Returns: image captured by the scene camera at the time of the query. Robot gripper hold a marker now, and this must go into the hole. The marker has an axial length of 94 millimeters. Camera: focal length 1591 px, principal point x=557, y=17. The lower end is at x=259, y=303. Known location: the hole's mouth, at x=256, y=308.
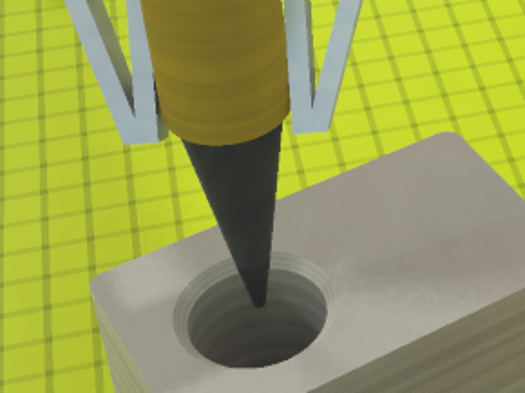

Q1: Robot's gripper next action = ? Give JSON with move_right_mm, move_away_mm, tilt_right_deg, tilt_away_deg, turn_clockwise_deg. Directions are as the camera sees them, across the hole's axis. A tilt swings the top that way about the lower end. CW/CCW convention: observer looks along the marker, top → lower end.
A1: {"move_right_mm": -0.5, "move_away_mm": -0.6, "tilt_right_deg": 0, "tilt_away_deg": 0, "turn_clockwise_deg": 0}
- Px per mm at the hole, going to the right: 7.4
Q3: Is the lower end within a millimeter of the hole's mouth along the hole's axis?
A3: Yes
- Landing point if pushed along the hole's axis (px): x=259, y=304
